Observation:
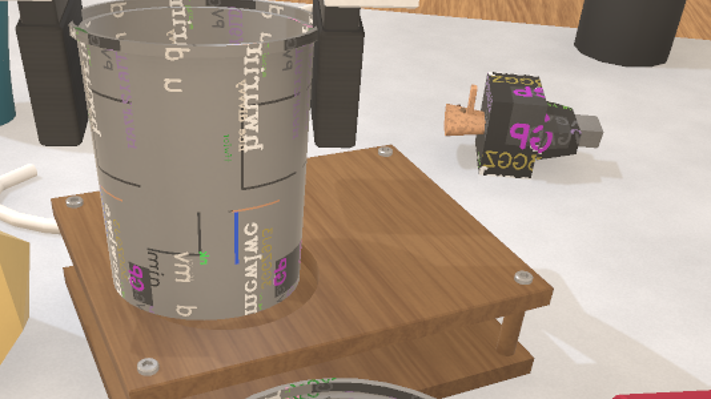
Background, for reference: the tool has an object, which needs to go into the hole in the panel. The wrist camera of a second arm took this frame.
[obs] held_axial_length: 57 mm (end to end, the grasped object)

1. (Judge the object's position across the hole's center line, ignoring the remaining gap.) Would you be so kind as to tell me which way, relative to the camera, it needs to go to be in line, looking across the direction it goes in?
Away from the camera

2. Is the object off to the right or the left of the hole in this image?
The left

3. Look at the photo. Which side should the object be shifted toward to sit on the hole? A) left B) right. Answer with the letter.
B

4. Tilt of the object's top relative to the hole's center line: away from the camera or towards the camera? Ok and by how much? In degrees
Away, 7.1°
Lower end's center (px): (207, 273)
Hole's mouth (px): (223, 271)
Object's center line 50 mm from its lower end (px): (198, 53)
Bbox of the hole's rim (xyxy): [126, 222, 319, 329]
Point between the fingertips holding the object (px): (201, 120)
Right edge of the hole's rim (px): (318, 269)
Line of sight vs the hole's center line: 56.1°
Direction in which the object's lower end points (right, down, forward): [-0.03, 0.84, 0.54]
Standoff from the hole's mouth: 3.5 mm
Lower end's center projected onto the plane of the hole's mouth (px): (208, 286)
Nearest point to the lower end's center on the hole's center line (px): (223, 258)
